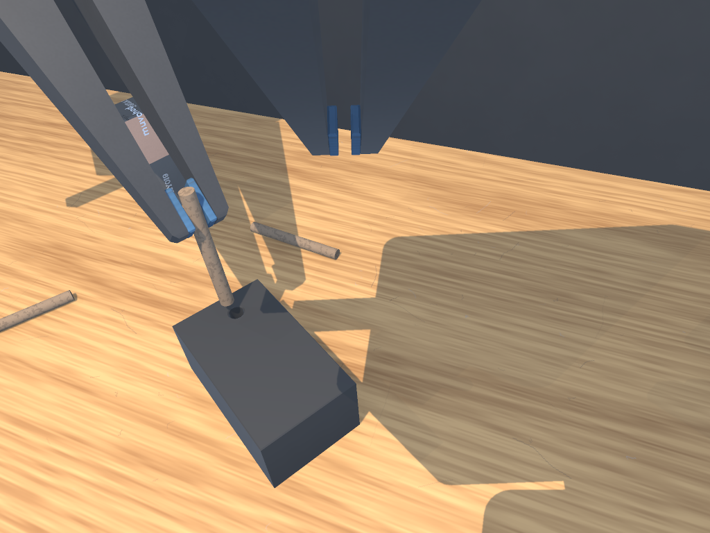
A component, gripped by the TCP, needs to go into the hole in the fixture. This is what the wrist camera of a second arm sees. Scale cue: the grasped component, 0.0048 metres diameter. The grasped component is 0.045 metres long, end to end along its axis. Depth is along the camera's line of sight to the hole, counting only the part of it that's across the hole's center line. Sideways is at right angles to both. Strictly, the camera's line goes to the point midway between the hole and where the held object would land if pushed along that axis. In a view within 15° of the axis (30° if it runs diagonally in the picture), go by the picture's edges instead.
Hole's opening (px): (236, 312)
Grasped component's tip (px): (227, 301)
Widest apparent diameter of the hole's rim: 16 px
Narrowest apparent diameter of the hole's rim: 11 px
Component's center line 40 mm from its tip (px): (191, 205)
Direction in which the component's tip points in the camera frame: [0.10, 0.74, 0.67]
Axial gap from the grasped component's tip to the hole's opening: 4.4 mm
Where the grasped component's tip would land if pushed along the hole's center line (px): (230, 309)
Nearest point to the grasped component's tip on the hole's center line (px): (233, 303)
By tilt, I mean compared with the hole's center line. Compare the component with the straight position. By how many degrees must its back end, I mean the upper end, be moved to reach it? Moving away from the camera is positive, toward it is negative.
-3.5°
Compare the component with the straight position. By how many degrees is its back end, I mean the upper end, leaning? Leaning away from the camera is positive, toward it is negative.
+3.5°
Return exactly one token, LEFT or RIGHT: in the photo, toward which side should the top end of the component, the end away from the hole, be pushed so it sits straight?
RIGHT
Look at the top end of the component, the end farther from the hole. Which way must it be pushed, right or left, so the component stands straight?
Right
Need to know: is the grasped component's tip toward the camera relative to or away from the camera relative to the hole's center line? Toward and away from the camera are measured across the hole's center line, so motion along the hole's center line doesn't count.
Away
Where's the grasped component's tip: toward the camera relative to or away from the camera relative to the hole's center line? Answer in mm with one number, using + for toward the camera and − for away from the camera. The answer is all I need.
-2.0
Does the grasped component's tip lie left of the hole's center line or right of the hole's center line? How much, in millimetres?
Left, 1.7 mm
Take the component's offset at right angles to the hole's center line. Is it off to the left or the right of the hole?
left
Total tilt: 3.9°
